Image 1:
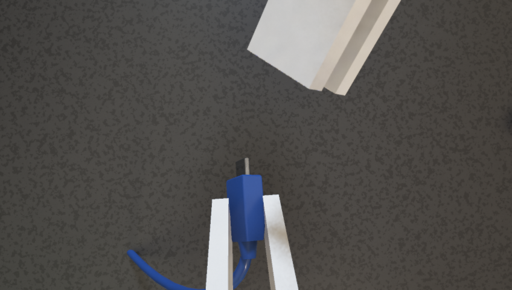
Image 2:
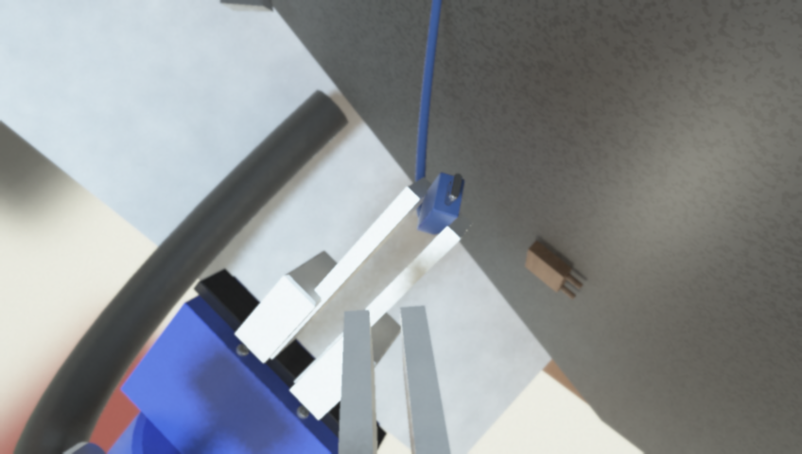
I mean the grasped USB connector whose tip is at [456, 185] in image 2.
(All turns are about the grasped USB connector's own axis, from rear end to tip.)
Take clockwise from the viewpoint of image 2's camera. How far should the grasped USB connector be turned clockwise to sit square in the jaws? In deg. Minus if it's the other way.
+30.6
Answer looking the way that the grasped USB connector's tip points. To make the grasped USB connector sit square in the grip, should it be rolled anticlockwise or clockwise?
Anticlockwise
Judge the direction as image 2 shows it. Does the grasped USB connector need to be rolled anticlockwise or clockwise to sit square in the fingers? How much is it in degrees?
Clockwise, 30.6°
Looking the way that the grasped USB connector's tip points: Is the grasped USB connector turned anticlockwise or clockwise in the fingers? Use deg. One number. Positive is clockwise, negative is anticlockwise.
+30.6
